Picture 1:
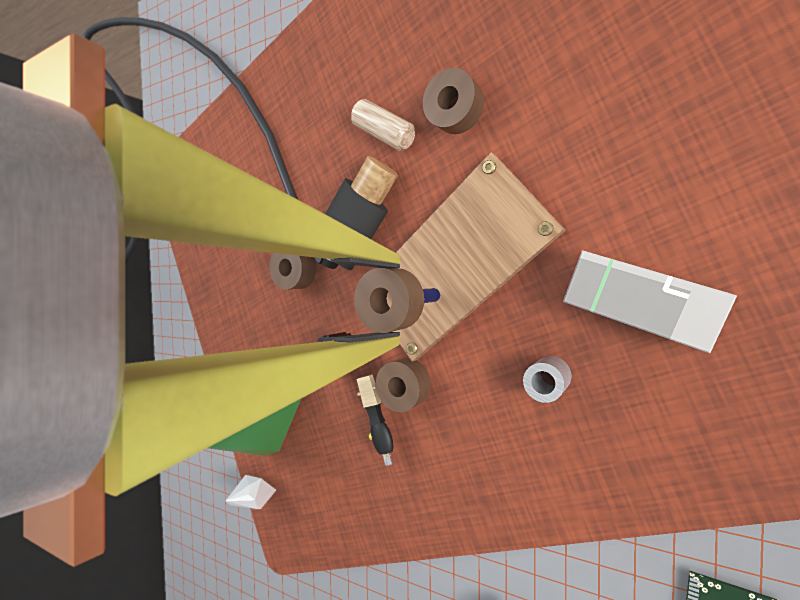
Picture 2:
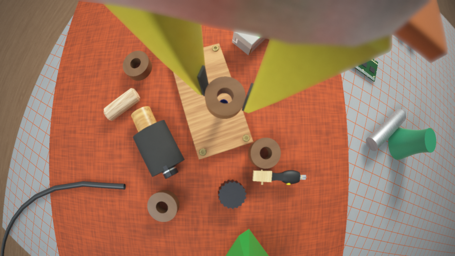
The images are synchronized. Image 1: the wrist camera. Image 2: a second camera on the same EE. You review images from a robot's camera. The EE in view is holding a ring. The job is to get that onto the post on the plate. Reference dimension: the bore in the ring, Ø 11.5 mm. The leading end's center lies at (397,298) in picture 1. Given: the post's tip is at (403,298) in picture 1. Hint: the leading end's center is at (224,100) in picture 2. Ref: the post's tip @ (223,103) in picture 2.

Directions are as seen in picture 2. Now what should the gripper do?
It's lined up and straight, so push it straight on.
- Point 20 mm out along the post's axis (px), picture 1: (380,300)
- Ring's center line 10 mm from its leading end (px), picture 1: (385,300)
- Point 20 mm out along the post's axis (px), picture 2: (224,96)
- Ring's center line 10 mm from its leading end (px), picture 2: (224,97)
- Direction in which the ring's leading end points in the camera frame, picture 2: [-0.06, 0.12, 0.99]
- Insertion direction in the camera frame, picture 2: [-0.06, 0.12, 0.99]
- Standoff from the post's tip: 0.68 cm
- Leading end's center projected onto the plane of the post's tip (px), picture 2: (223,102)
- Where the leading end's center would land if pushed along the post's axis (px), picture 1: (404,298)

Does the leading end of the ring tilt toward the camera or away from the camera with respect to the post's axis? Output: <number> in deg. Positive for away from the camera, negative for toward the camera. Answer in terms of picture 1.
0
